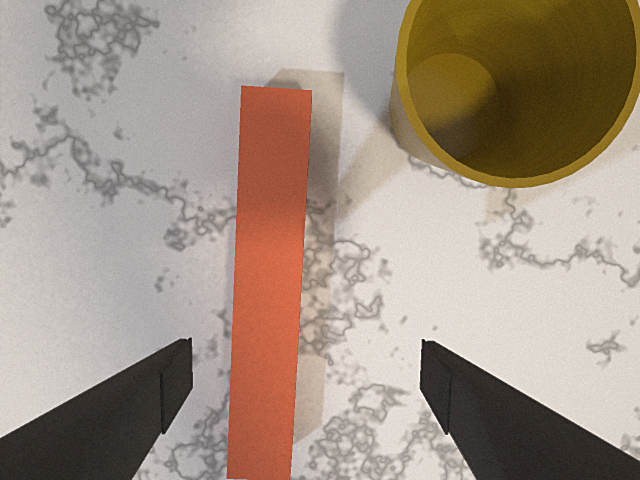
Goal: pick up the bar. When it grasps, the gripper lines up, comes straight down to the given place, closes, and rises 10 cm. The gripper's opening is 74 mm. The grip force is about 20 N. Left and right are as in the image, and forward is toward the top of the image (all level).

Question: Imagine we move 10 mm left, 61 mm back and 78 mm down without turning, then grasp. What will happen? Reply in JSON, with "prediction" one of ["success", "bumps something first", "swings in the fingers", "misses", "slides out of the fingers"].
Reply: {"prediction": "success"}
